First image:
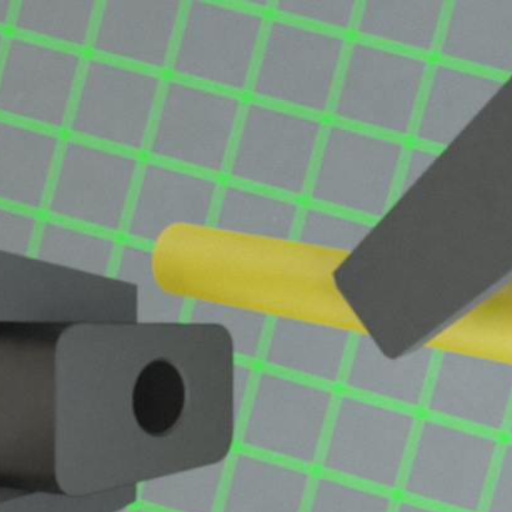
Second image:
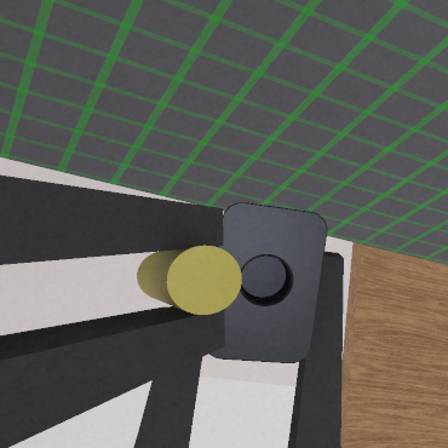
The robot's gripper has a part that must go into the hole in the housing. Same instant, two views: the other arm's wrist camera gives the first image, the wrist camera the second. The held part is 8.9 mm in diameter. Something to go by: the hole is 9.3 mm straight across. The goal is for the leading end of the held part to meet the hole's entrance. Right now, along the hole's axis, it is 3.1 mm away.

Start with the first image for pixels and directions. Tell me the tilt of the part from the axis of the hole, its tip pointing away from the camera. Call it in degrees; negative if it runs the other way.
-4
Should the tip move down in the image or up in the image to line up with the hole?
down
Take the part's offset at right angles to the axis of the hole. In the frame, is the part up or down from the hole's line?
It's up from the line in the frame.
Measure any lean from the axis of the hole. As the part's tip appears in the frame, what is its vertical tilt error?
Tip tilted up
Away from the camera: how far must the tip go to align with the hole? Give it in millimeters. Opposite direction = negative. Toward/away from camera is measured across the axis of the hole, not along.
+1
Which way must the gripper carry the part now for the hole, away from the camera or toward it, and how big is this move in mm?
Away from the camera, 1 mm.
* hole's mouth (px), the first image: (162, 397)
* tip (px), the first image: (177, 258)
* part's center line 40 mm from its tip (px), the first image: (481, 315)
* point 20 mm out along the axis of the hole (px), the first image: (294, 405)
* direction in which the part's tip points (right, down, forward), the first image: [-0.92, -0.19, 0.33]
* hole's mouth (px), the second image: (266, 280)
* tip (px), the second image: (164, 275)
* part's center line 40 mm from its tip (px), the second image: (198, 279)
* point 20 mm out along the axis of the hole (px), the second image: (271, 287)
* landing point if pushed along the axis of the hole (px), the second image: (166, 274)
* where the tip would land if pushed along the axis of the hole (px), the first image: (158, 259)
